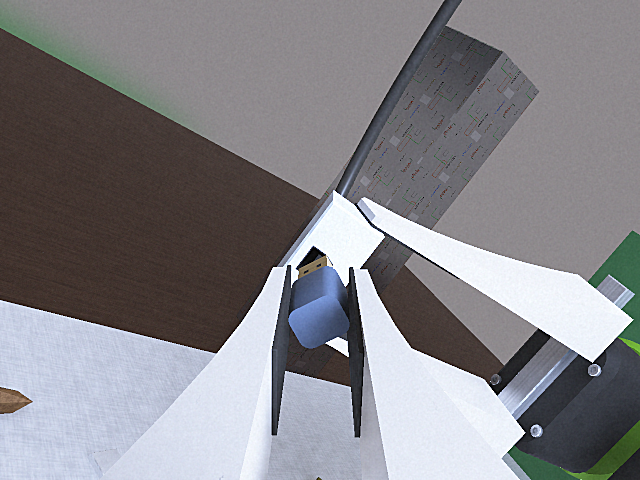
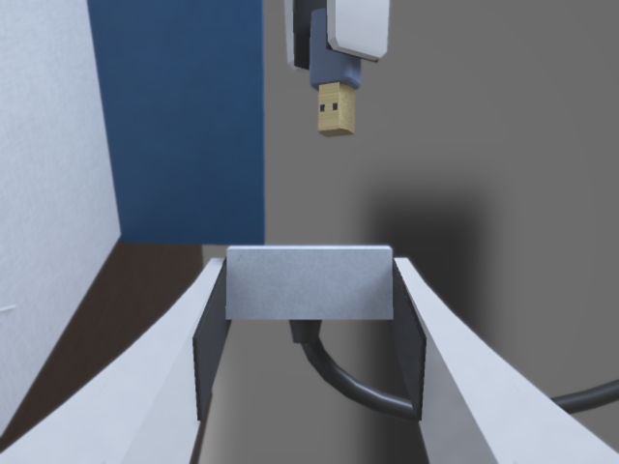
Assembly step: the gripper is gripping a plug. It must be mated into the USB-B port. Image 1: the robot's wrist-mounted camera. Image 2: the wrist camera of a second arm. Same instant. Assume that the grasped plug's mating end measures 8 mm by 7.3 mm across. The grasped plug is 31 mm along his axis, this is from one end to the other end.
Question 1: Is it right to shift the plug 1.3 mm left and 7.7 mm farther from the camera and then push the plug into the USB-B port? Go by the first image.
No. Swing the plug's rear end 2° left, pivoting on its tip. Roll it 27° counterclockwise, as seen from its rear end. Then make that move, and guide it straight in.
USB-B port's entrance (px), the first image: (315, 265)
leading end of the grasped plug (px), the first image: (319, 273)
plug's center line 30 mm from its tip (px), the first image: (319, 320)
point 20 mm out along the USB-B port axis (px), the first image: (312, 287)
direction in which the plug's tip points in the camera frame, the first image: [0.00, -0.27, 0.96]
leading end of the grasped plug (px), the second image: (334, 133)
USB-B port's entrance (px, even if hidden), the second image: (305, 250)
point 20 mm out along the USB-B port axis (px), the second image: (305, 169)
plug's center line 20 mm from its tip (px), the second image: (335, 56)
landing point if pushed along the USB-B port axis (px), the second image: (335, 250)
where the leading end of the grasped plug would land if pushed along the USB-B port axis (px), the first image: (322, 241)
